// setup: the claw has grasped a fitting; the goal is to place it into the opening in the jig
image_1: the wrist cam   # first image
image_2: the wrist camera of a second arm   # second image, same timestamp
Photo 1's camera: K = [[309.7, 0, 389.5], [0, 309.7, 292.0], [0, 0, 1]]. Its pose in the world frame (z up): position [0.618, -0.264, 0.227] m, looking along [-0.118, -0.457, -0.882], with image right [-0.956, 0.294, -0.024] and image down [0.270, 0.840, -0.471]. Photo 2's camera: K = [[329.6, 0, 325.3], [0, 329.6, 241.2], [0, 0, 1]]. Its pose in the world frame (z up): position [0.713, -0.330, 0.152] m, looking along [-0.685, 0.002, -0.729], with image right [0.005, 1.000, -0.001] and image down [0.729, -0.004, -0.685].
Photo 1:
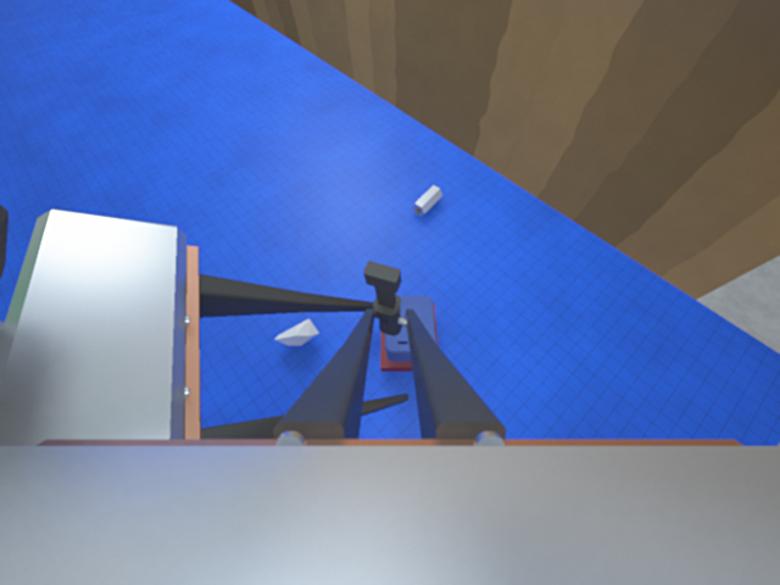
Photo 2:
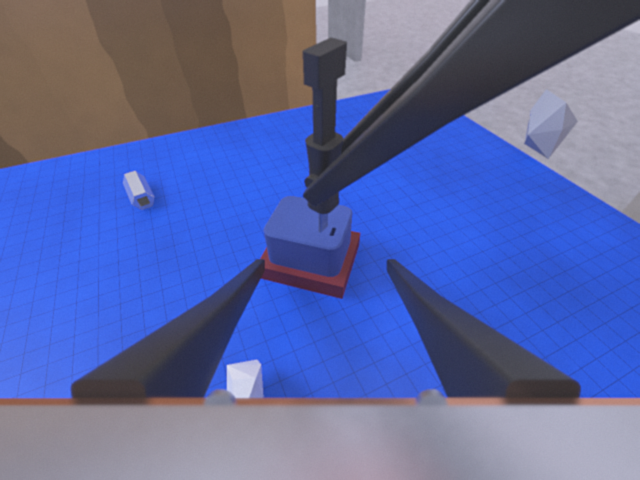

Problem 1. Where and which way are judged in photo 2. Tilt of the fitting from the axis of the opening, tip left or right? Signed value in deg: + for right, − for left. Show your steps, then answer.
Tip at [323, 229]
50 mm back along its center line: [324, 135]
If it were straight, that would be at [322, 131]
The difference has a component of 2.1 px right
At about 2.74 px/mm, that's 2.1 / 2.74 = 0.8 mm
Its upper end leans asin(0.8 / 50) = 1° that way, so its tip points left
Final answer: -1
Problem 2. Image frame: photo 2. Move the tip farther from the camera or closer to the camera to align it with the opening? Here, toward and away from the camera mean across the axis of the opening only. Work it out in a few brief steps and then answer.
Photo 2: tip at [323, 229], opening at [332, 231]
Photo 1: tip at [392, 334], opening at [402, 342]
Let g be the gap along the axis, d the offset away from photo 2's camera, and s the offset to the right in photo 2
s ≈ -4.8 mm
In photo 2 it looks 1.2 mm out along the axis: 0.71 g + 0.71 d + 0.01 s = 1.2
In photo 1 it looks -6.6 mm across the axis (right is positive): 0.94 d + 0.33 s = -6.6
Solving: g = 7.1 mm, d = -5.3 mm
Final answer: Farther
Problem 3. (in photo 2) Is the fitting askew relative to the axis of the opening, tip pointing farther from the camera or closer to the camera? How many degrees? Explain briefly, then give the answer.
Tip at [323, 229]
50 mm back along its center line: [324, 135]
If it were straight, that would be at [322, 131]
The difference has a component of 3.0 px closer to the camera
At about 1.38 px/mm, that's 3.0 / 1.38 = 2.2 mm
Its upper end leans asin(2.2 / 50) = 3° that way, so its tip points farther from the camera
Final answer: Farther, 3°
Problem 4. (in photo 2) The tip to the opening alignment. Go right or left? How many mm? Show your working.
Tip at [323, 229], opening at [332, 231]
Gap along the axis ≈ 7.1 mm
Pushed straight in, it lands at [323, 239]
Its miss has a component of 9.6 px left
Scale that way ≈ 2.0 px/mm
Offset = 9.6 / 2.0 = 4.8 mm
Final answer: Right, 4.8 mm
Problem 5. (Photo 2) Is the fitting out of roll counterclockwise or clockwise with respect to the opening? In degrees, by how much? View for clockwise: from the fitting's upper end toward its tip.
Hard to tell from this view: somewhere between 23° clockwise and 6° counterclockwise. I'd look again from closer, or from another side.
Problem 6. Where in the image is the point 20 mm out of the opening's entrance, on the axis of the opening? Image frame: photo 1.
[403, 331]
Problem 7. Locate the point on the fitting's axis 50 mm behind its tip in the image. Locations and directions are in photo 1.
[386, 301]
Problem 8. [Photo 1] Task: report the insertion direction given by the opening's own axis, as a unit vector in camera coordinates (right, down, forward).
[0.02, 0.47, 0.88]
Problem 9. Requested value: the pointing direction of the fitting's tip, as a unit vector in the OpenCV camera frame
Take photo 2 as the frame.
[-0.01, 0.65, 0.76]
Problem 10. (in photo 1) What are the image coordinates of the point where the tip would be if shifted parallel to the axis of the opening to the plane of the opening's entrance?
[392, 338]
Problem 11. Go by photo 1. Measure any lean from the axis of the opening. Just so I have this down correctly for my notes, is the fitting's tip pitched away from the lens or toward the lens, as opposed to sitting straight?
Away
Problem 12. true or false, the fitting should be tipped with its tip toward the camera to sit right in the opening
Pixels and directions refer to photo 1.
true
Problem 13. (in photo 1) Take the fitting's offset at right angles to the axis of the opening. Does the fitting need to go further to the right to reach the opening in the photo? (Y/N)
Y
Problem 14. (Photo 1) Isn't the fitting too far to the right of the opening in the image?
No
